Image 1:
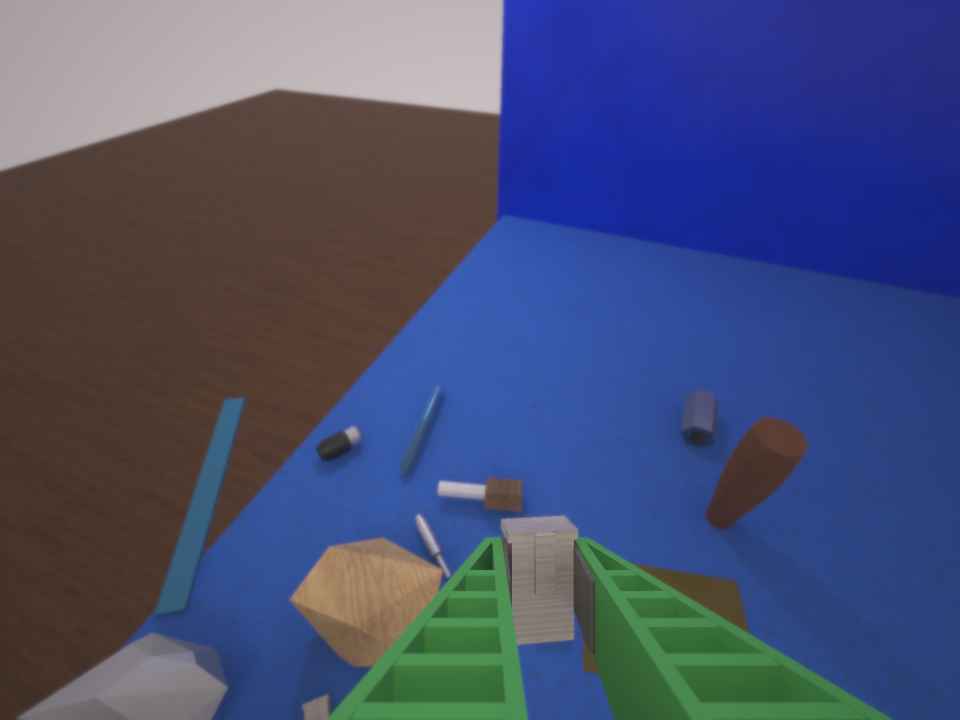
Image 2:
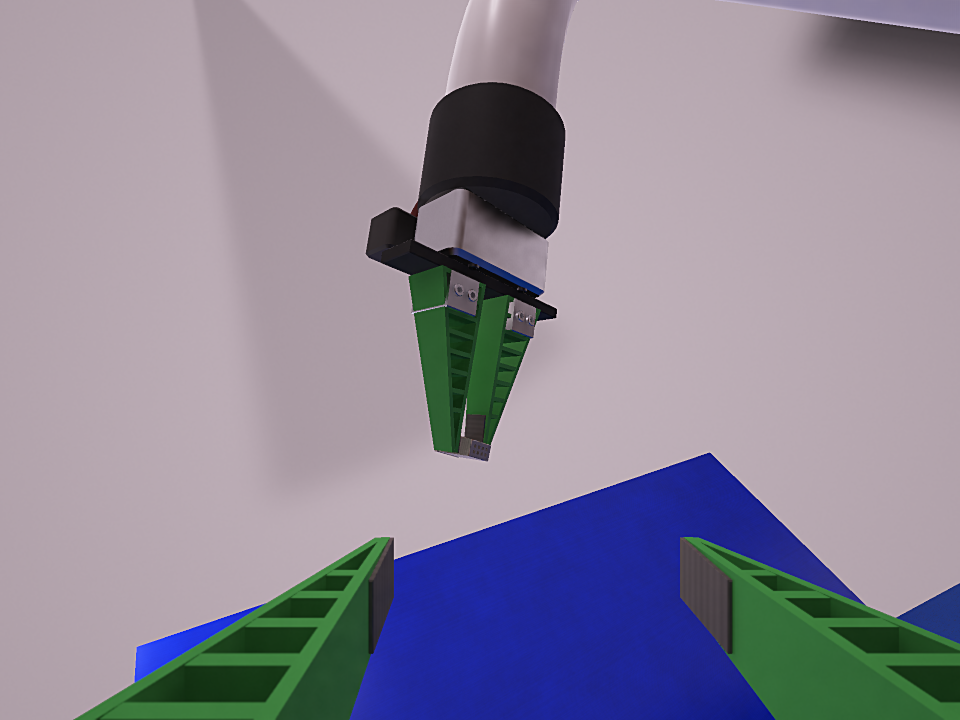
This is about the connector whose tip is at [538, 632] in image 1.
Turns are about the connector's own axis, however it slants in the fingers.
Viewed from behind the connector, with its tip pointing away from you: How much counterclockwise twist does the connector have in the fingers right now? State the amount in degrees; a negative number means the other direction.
+8
